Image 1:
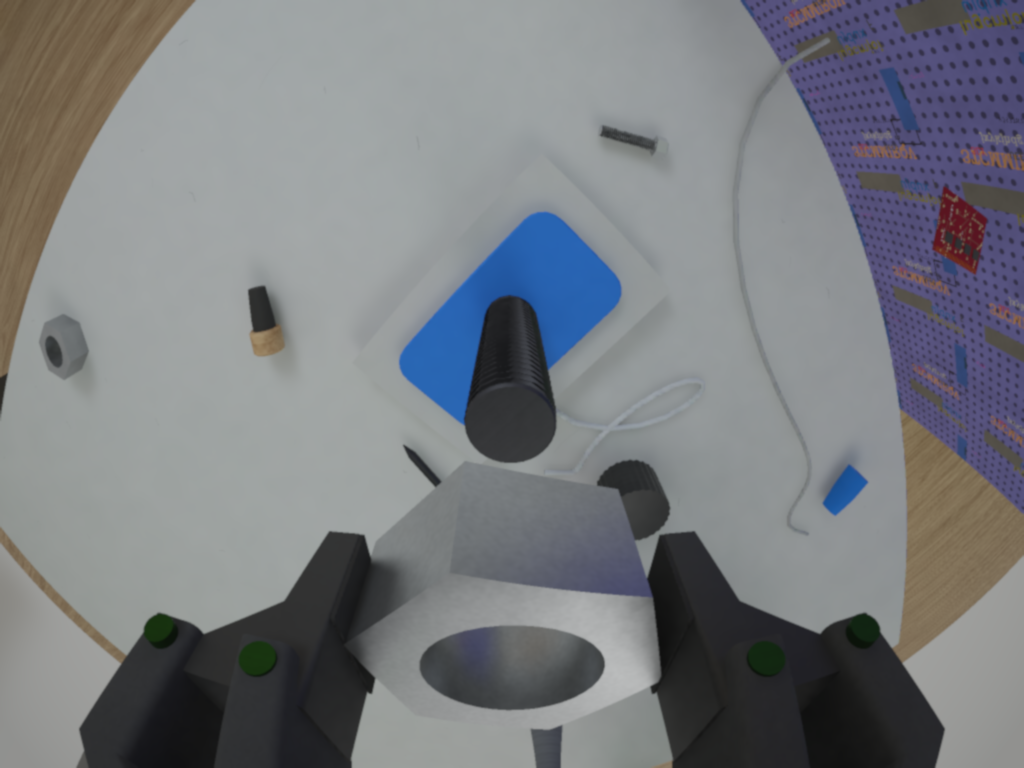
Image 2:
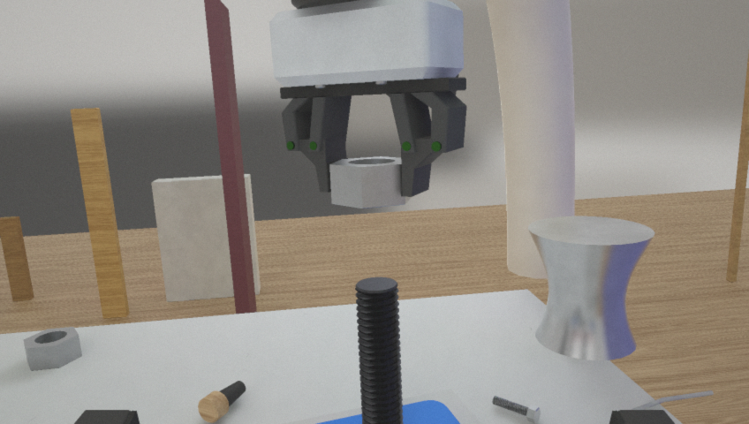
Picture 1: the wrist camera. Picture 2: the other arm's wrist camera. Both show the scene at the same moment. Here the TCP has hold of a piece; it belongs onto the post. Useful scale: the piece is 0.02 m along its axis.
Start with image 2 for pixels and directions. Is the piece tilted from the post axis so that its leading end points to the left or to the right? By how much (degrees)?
0°

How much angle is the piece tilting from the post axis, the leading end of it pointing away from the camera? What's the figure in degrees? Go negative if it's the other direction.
0
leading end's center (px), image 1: (511, 566)
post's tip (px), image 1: (510, 426)
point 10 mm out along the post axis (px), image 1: (510, 448)
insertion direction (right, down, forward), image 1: [0.00, -0.41, 0.91]
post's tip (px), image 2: (376, 283)
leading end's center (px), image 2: (373, 200)
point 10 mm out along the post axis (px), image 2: (375, 265)
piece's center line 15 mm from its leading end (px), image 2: (372, 171)
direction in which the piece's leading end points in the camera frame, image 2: [0.04, 0.98, 0.21]
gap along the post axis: 46.2 mm
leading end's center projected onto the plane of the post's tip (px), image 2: (376, 283)
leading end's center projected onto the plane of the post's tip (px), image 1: (510, 426)
